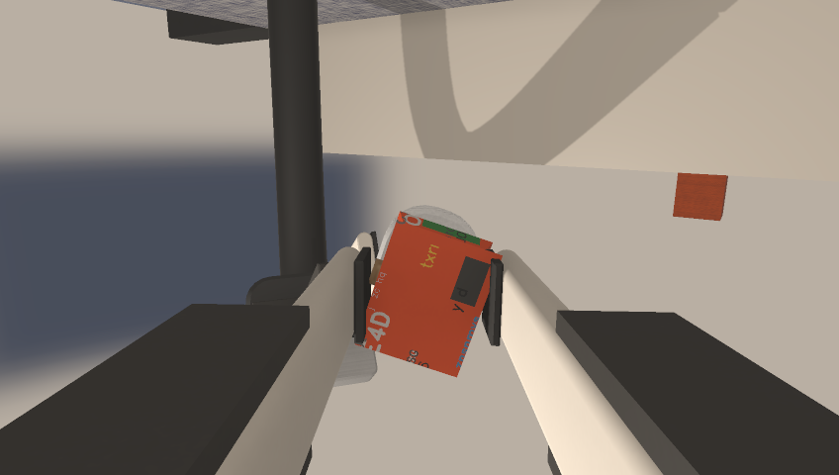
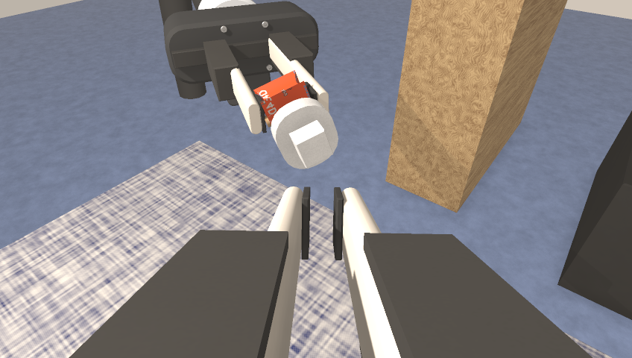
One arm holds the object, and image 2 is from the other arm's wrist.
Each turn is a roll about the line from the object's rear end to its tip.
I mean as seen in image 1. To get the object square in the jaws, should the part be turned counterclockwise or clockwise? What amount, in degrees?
counterclockwise, 18°
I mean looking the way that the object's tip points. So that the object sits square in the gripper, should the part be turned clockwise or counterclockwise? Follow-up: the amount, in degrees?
counterclockwise, 18°
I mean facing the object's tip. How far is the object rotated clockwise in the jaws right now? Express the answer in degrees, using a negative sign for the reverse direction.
-18
